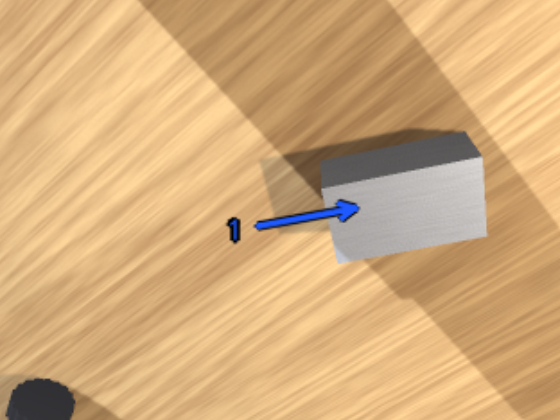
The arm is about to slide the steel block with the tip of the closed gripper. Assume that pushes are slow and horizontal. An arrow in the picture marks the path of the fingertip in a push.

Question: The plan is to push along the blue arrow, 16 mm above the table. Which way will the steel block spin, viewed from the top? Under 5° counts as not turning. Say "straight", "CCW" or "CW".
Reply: straight

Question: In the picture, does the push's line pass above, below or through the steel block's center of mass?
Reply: Through it

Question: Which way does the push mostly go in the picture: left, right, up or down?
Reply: right

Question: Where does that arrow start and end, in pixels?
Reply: From [258, 226] to [354, 208]
